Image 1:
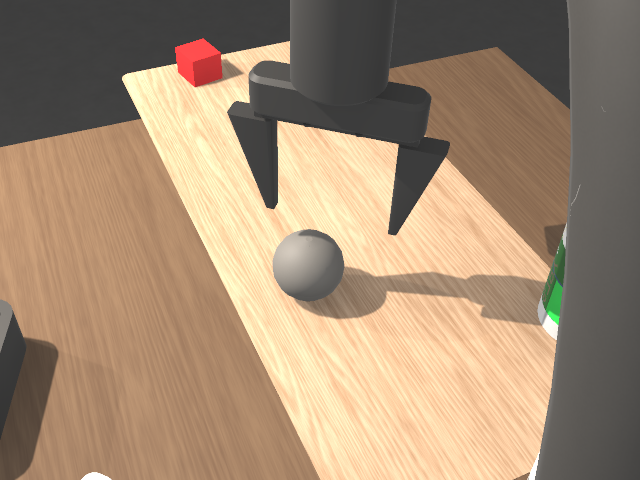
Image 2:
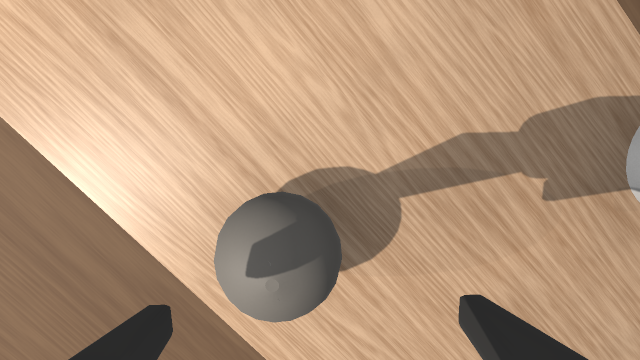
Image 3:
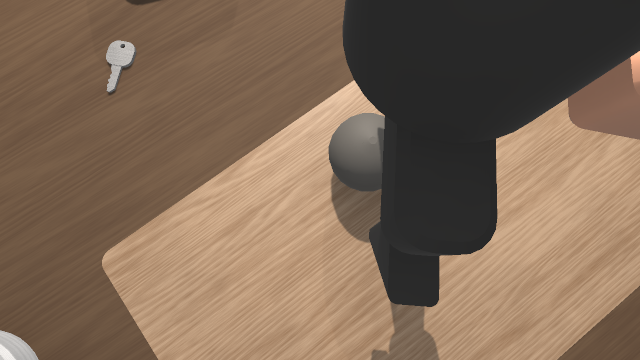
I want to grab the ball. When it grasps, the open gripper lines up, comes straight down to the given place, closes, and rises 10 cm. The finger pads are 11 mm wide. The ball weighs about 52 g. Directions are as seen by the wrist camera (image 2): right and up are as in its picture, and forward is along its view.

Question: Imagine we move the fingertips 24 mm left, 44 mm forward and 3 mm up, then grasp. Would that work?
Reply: Yes.

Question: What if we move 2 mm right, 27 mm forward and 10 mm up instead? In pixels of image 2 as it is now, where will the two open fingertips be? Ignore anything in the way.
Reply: [209, 262] and [433, 255]

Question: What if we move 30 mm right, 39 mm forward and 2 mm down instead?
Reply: [287, 284] and [492, 278]

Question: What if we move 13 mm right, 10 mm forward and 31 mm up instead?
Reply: [226, 208] and [487, 201]

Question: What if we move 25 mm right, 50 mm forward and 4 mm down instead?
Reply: [279, 280] and [469, 274]
